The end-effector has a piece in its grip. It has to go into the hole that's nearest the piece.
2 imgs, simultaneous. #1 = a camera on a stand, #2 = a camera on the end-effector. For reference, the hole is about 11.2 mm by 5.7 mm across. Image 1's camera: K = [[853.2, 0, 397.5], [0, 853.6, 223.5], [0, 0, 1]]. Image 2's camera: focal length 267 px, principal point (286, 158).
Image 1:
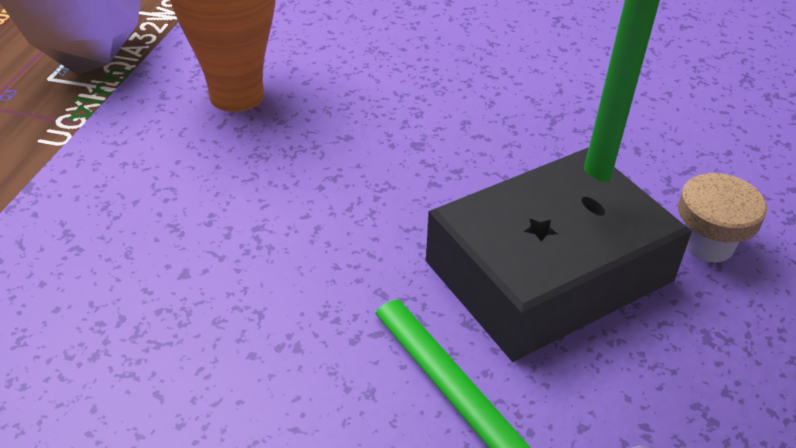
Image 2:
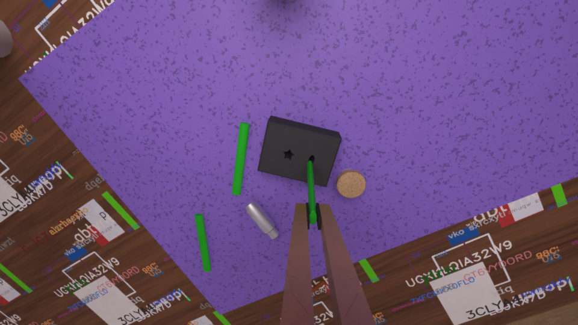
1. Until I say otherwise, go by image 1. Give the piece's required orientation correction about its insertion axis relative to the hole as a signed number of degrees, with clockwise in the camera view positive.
13°
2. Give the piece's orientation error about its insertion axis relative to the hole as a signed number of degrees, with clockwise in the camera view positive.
-13°
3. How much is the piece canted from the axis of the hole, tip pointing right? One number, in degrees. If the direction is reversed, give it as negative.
-1
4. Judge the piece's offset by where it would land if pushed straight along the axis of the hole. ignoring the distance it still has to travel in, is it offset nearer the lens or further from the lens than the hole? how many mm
nearer the lens, 1.5 mm
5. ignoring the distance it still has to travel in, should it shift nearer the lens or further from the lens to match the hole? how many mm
further from the lens, 1.5 mm
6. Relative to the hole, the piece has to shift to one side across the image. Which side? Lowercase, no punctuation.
right
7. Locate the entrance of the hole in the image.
(593, 206)
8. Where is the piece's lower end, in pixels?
(597, 174)
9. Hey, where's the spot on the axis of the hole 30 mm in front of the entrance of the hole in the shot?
(609, 139)
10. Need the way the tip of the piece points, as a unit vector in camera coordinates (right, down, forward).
[-0.03, 0.72, 0.69]
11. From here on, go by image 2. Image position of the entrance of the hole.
(311, 160)
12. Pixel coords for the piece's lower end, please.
(309, 165)
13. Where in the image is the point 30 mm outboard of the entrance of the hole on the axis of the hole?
(312, 172)
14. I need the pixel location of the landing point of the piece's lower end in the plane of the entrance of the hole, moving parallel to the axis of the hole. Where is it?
(309, 159)
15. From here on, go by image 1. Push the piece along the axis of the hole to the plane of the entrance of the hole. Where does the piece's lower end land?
(589, 208)
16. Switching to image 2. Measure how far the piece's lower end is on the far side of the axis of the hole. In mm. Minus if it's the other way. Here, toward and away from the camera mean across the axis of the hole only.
-0.5
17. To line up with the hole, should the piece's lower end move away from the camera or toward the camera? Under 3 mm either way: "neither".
neither
